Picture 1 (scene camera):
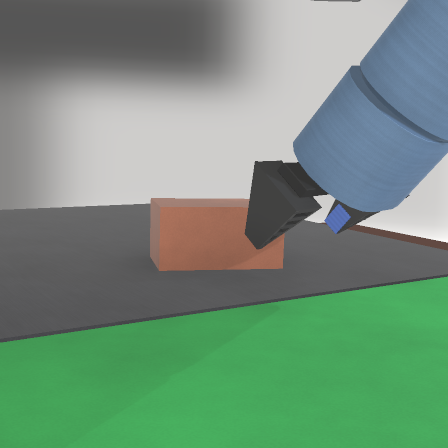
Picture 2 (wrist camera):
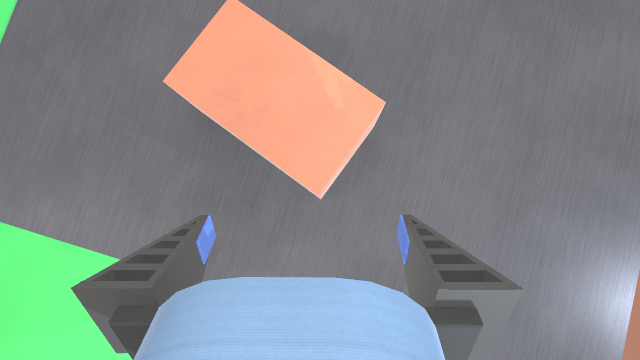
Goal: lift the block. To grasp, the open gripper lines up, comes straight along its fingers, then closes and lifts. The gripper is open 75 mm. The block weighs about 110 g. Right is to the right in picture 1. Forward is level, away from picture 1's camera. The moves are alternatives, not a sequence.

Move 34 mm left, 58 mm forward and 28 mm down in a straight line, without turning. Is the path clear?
No.

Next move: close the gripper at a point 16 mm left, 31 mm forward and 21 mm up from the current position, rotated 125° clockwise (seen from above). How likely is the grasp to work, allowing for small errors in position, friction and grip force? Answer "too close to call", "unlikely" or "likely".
unlikely

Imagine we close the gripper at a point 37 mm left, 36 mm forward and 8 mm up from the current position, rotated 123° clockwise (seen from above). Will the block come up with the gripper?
Yes

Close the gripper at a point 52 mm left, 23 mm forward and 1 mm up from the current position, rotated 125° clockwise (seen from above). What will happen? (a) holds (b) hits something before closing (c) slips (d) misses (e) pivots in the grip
a

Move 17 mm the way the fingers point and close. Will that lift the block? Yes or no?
No

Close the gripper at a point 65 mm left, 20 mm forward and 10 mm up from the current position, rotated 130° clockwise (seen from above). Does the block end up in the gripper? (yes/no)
yes
